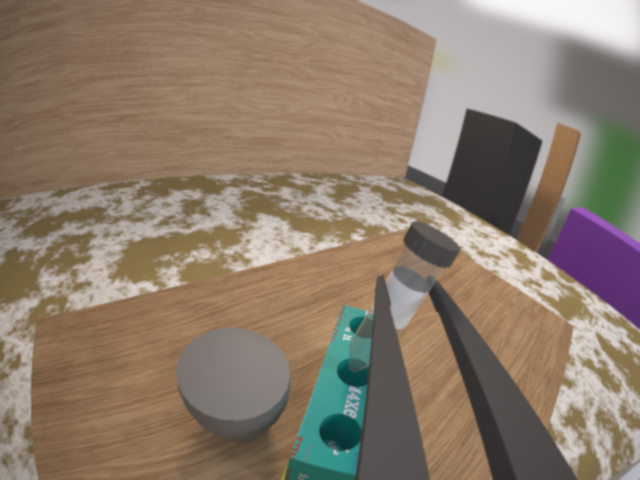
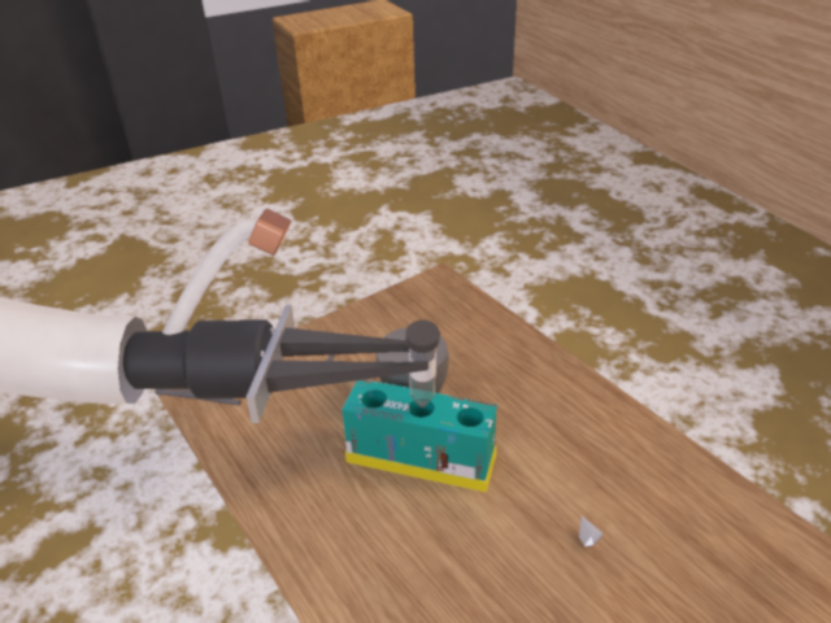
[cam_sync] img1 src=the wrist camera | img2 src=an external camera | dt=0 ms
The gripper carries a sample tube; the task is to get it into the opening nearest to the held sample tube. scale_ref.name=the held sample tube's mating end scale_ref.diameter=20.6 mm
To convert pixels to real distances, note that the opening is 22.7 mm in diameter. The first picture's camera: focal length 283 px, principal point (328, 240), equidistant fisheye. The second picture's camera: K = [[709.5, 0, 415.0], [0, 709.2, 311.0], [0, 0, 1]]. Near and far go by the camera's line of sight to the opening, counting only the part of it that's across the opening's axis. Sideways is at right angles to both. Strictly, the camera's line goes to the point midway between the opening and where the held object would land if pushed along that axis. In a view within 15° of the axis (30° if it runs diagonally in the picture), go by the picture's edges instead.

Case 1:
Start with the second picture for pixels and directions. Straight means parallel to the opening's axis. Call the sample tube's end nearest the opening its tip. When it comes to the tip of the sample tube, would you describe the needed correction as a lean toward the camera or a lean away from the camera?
Toward
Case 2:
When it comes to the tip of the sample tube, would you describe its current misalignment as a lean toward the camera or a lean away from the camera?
Away
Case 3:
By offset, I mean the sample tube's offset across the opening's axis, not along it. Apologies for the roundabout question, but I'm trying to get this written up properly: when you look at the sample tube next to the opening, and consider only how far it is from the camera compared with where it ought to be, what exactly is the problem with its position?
It's too far from the camera
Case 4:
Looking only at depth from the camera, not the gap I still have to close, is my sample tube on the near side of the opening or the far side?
It's on the far side.
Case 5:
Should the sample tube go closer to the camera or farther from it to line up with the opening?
Closer
